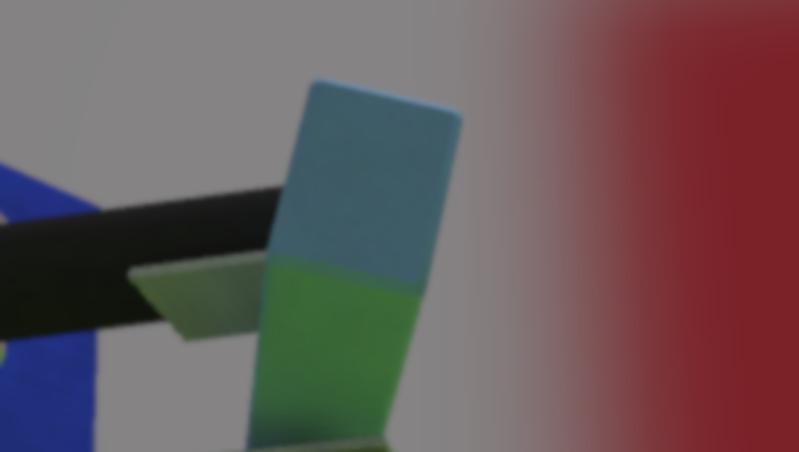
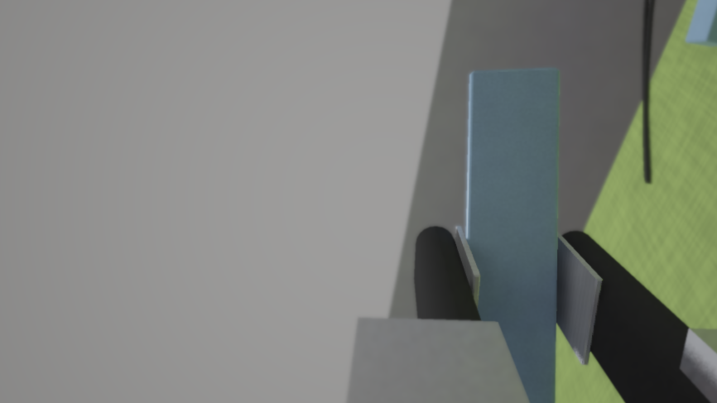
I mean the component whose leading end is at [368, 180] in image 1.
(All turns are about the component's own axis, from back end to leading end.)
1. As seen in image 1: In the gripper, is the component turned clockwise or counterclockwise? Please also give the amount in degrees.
Clockwise, 13.2°
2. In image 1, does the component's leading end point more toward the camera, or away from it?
Toward
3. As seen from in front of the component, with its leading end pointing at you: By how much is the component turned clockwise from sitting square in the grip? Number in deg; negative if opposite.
13.2
